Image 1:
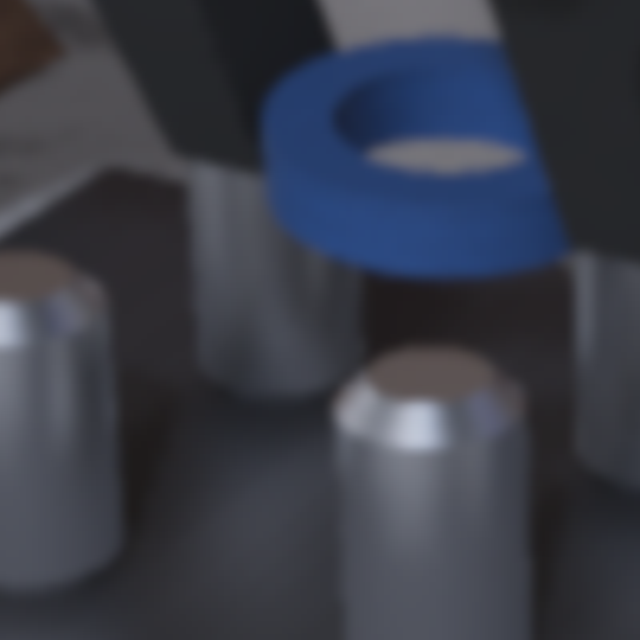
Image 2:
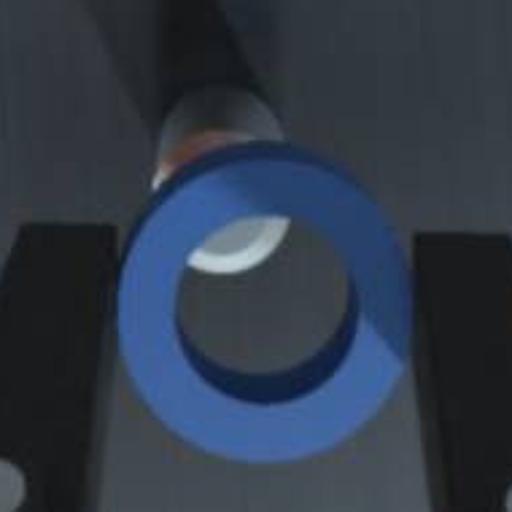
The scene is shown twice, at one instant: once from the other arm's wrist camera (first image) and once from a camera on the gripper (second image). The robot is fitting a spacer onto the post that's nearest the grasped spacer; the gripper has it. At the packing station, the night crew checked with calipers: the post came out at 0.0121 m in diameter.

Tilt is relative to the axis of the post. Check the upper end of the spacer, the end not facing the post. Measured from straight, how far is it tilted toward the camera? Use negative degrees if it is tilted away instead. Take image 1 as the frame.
4°

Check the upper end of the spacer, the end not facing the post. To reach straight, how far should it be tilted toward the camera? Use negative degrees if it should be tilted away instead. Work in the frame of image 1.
-4°

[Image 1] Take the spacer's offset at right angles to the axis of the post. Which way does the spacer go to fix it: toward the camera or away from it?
Away from the camera, 3.0 mm.

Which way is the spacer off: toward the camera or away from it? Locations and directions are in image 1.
Toward the camera, 3.0 mm.

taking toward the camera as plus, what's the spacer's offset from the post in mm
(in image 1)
+3.0 mm

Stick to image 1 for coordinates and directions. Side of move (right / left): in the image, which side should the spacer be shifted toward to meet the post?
Left

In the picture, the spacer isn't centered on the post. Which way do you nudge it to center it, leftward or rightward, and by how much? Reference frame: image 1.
Leftward, 1.5 mm
